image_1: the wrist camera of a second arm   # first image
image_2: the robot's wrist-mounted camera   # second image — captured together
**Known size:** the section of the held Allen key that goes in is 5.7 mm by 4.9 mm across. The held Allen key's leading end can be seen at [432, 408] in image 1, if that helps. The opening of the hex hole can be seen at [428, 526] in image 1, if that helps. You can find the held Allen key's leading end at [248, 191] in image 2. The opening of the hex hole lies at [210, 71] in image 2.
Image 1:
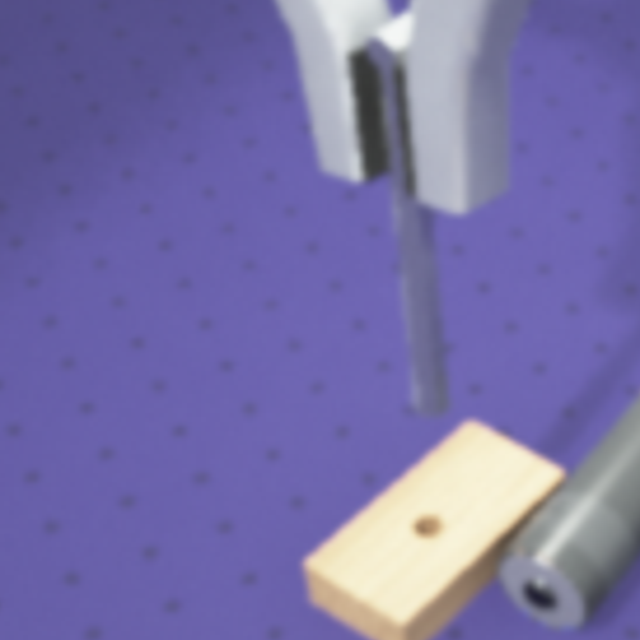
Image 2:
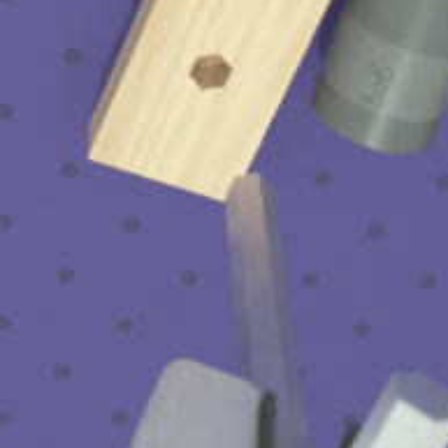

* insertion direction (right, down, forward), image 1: [-0.05, 0.67, 0.74]

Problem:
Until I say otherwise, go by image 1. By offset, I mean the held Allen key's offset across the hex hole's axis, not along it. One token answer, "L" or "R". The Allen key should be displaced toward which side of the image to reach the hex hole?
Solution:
L

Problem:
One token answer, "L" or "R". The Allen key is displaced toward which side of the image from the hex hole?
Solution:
R
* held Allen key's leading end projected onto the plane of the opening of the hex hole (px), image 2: [234, 74]
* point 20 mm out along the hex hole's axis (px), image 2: [217, 147]
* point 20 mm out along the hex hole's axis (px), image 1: [418, 444]

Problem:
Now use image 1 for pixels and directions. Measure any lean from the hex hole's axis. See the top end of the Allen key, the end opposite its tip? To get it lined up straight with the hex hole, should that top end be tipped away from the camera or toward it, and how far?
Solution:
Toward the camera, 2.4 degrees.
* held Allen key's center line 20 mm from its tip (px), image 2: [259, 287]
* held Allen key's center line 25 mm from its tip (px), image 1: [420, 283]
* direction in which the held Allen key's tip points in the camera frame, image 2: [-0.10, -0.41, 0.91]
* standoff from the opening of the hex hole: 29.4 mm

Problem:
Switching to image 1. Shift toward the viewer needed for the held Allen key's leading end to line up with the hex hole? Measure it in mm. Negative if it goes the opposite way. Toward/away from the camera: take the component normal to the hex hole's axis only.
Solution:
-1.7

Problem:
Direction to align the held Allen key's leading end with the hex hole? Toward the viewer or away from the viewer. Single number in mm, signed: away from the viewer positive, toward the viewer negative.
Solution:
1.7
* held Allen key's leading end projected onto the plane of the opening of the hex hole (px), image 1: [445, 531]

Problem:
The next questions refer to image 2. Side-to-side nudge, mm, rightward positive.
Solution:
-3.1 mm

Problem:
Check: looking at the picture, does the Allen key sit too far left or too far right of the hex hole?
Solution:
Too far right

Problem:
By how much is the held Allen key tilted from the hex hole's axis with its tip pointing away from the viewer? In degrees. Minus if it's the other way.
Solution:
2.4

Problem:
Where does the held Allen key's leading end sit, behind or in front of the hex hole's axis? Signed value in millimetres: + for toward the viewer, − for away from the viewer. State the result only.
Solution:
-0.8

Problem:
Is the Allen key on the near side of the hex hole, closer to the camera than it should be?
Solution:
No
